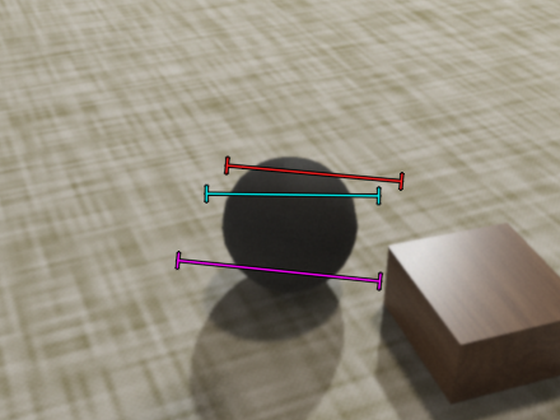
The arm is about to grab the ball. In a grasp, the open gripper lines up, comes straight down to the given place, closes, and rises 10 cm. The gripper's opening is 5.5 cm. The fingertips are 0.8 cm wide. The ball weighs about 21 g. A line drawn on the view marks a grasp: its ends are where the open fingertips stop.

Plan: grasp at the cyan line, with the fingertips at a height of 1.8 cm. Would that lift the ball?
No
